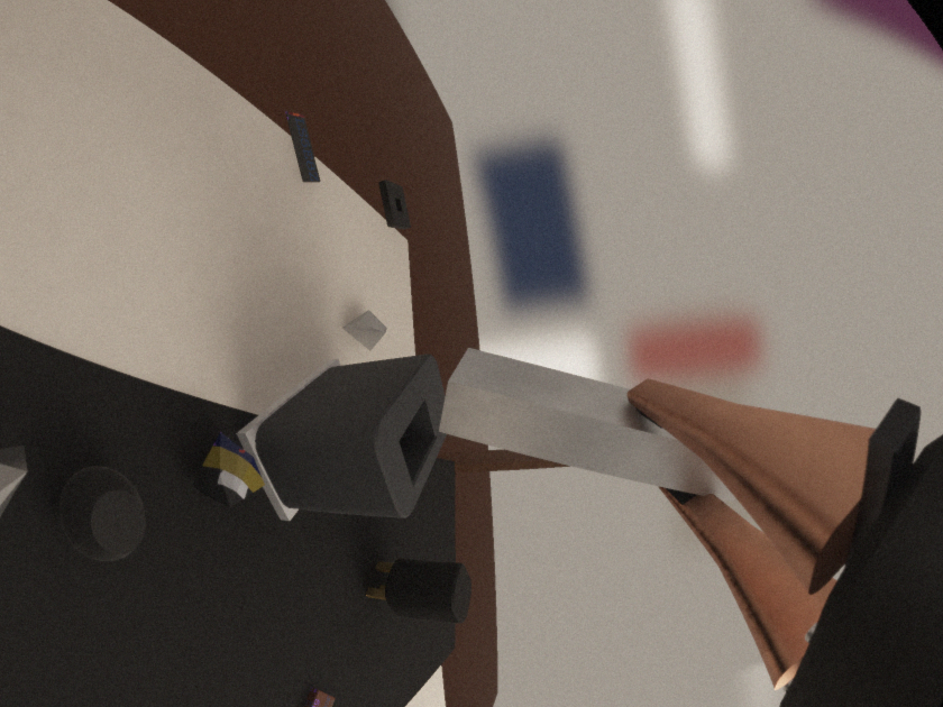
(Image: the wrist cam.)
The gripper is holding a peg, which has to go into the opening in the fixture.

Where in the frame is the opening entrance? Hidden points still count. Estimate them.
[420, 438]

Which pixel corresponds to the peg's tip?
[454, 386]

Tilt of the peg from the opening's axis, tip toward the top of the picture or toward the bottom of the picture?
up

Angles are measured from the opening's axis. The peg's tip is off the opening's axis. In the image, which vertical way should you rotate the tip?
Down

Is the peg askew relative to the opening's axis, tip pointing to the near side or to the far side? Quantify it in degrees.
10° to the near side

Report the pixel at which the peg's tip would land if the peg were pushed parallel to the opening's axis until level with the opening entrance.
[406, 390]

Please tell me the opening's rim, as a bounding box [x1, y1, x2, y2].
[400, 398, 436, 483]

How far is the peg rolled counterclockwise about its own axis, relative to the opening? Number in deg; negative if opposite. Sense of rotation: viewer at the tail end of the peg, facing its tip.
-2

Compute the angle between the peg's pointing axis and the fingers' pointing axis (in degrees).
77

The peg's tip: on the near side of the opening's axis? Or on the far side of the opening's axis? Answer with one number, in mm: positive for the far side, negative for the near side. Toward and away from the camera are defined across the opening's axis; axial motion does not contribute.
-12.4

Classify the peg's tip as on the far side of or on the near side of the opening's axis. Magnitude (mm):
12.4 mm to the near side

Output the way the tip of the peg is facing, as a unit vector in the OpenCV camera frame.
[-0.95, -0.24, 0.19]

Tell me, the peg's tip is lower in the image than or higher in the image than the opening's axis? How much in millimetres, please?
21.4 mm higher

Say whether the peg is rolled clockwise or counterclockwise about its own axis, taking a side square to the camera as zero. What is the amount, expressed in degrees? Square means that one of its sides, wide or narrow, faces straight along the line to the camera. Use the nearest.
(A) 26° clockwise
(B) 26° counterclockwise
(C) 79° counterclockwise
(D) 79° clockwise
B
